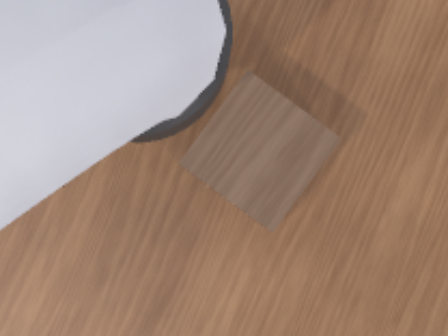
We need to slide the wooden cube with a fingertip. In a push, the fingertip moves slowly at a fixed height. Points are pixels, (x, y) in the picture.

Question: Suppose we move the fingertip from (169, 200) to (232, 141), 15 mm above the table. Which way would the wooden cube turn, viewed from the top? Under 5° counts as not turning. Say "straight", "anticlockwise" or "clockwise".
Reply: clockwise
